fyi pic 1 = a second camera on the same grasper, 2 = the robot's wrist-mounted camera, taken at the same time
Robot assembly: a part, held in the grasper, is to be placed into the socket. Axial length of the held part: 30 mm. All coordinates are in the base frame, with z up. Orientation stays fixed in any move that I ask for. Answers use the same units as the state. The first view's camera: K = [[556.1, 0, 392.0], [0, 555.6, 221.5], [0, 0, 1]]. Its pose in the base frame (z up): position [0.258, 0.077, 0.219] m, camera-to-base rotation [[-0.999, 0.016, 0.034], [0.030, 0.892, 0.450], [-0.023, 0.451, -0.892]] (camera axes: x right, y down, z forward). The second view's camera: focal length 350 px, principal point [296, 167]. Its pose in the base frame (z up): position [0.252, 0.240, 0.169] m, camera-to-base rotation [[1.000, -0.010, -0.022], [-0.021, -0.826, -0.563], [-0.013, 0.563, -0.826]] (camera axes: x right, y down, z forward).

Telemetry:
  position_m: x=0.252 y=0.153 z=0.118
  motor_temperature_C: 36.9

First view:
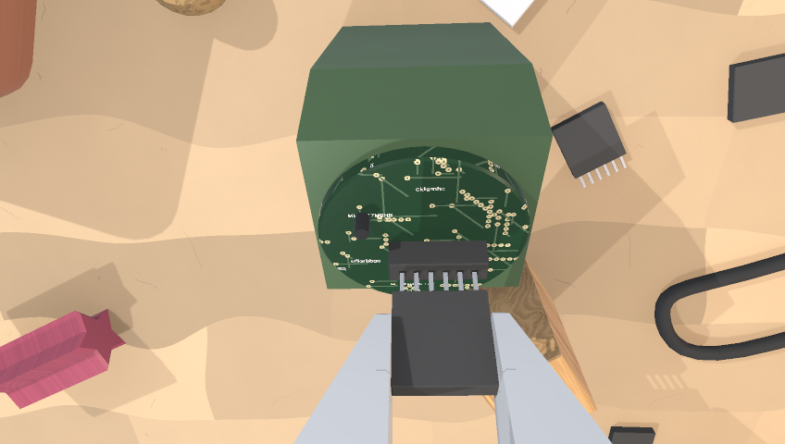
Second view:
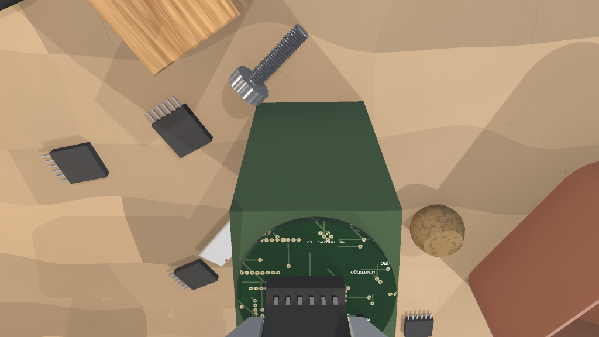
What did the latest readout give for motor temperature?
36.9 C
